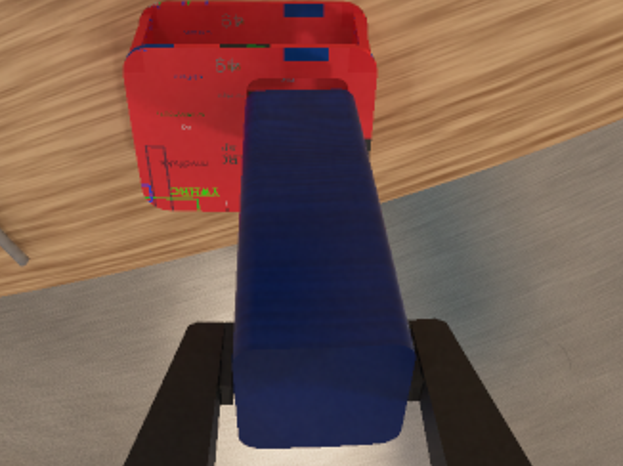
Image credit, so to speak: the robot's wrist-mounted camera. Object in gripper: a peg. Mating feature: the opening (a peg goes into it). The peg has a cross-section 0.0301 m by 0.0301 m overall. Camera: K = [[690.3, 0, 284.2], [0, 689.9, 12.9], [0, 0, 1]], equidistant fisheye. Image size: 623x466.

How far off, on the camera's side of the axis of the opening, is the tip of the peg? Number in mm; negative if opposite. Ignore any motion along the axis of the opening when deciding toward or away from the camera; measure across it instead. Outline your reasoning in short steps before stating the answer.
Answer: Leading end at x=300, y=137, opening at x=297, y=119
Gap along the axis ≈ 18.0 mm
Pushed straight in, it lands at x=298, y=99
Its miss has a component of 19.5 px towards the camera
Scale that way ≈ 2.61 px/mm
Offset = 19.5 / 2.61 = 7.5 mm
Answer: 7.5
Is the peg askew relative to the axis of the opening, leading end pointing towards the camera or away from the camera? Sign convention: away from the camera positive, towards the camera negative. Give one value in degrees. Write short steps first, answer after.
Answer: If it were straight, the peg would be seen about 39° from end-on
It's seen about 31° from end-on
Its rear end leans 39 - 31 = 8° towards the camera, so its leading end points away from the camera
Answer: 8
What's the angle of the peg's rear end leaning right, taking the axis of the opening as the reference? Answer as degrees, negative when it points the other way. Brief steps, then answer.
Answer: Leading end at x=300, y=137
50 mm back along its center line: x=310, y=254
If it were straight, that would be at x=304, y=276
The difference has a component of 5.8 px right
At about 4.51 px/mm, that's 5.8 / 4.51 = 1.3 mm
Its rear end leans asin(1.3 / 50) = 1° that way, so its leading end points left
Answer: 1
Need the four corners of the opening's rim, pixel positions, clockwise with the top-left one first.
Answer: x=246, y=78, x=349, y=77, x=344, y=155, x=249, y=156
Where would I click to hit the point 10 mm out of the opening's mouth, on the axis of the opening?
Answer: x=298, y=139
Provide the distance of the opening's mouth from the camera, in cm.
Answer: 21.3 cm
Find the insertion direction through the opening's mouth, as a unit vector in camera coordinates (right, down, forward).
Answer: [0.00, -0.49, 0.87]
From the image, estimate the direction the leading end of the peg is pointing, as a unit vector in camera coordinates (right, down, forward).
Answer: [-0.02, -0.36, 0.93]
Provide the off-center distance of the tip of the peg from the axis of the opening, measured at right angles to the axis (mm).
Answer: 7.5 mm
